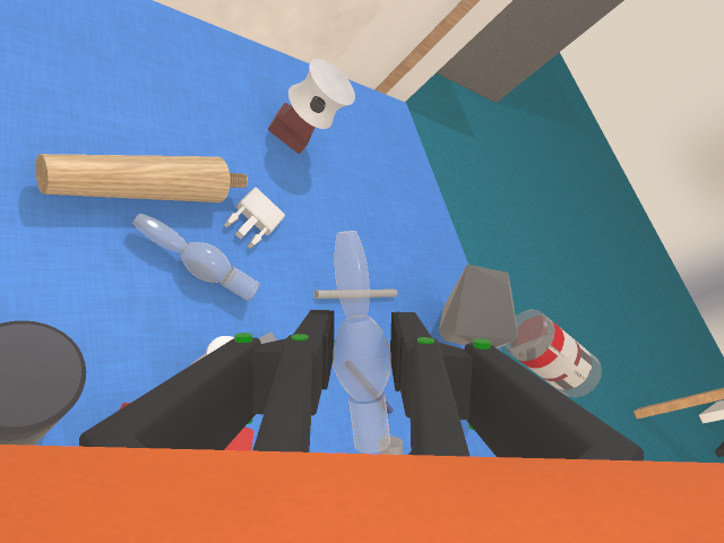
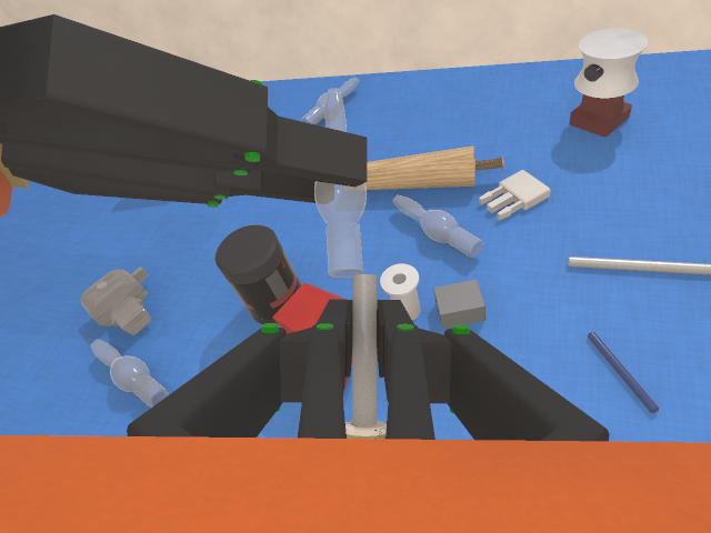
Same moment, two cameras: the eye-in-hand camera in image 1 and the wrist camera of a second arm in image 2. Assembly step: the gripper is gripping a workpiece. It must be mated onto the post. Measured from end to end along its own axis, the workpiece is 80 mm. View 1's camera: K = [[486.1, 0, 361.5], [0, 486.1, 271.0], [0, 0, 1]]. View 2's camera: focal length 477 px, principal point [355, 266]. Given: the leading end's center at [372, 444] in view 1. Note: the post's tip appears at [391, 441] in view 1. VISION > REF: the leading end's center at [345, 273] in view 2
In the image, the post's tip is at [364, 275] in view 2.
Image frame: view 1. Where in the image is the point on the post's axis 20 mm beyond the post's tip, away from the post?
[393, 391]

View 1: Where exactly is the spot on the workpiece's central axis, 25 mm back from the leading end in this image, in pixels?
[364, 381]

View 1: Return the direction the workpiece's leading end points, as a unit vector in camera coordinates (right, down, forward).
[0.12, 0.98, 0.16]

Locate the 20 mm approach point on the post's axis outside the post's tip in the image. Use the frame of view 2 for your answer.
[365, 223]

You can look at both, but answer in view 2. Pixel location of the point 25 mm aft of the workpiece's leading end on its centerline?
[341, 213]

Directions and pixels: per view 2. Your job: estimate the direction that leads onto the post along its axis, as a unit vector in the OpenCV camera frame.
[-0.01, 0.99, -0.13]

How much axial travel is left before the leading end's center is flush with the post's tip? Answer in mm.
1 mm

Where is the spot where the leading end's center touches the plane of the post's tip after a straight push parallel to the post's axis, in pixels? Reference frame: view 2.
[345, 276]

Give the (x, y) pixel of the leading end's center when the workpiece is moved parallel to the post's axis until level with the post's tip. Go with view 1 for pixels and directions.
[372, 447]

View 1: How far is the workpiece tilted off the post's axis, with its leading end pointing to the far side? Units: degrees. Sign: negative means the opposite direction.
1

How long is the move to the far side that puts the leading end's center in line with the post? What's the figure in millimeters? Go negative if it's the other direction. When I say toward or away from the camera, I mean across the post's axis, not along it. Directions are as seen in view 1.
5

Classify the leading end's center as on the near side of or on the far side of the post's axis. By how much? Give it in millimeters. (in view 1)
Near side, 5 mm

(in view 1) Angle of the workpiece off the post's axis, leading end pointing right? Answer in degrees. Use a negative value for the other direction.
8

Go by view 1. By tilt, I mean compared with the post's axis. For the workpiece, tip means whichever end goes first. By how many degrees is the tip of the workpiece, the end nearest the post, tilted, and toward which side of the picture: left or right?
8° to the right

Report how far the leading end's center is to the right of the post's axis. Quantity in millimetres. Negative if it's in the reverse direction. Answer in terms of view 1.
-7
